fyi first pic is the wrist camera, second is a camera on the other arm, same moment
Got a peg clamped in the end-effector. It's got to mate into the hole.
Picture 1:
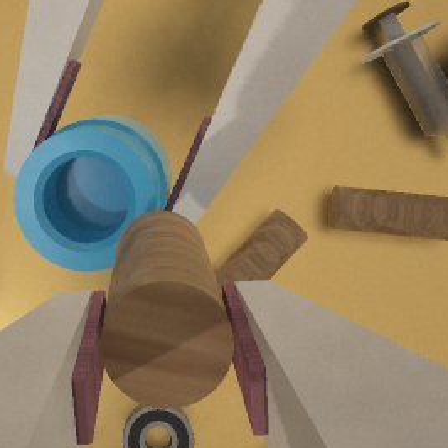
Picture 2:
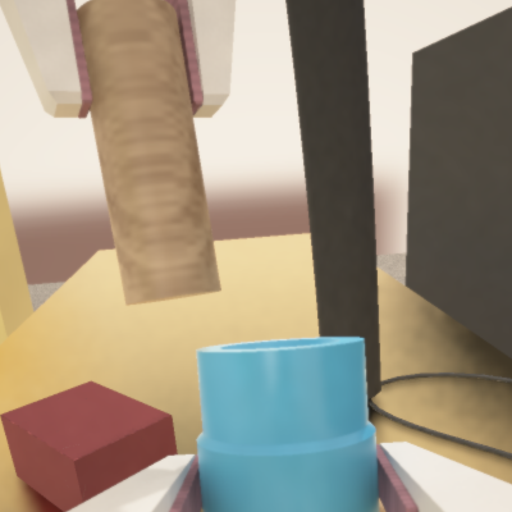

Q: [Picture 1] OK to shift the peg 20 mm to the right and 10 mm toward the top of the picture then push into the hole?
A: Not yet. That move goes the wrong way. Tilt the peg's tail end 5° to the left, pivoting on its tip. Shift the peg 20 mm to the left and 10 mm toward the top of the picture. Then guide it straight in.
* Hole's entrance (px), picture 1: (84, 201)
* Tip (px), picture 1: (160, 254)
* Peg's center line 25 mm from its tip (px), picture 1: (162, 284)
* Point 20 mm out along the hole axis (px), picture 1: (69, 216)
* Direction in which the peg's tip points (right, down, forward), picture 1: [0.02, -0.15, 0.99]
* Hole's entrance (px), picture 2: (279, 343)
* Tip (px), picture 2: (174, 297)
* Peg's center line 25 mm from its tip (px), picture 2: (154, 183)
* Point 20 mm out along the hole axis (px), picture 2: (273, 252)
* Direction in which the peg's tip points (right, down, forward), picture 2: [0.15, 0.98, 0.13]
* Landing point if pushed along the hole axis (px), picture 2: (178, 350)
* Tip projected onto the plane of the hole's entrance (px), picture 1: (163, 243)
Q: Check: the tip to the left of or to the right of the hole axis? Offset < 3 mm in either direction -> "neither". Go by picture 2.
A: Left
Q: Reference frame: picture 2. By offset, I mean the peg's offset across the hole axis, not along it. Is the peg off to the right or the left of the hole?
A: It's off to the left.
